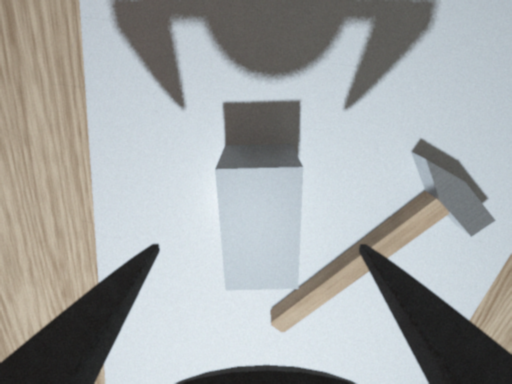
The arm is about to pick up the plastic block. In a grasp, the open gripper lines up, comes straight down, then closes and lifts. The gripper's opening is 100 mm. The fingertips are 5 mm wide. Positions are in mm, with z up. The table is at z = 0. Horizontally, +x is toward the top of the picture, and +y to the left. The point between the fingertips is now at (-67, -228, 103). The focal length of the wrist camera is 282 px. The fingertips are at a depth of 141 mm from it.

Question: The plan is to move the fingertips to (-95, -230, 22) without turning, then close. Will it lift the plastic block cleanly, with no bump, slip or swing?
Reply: Yes
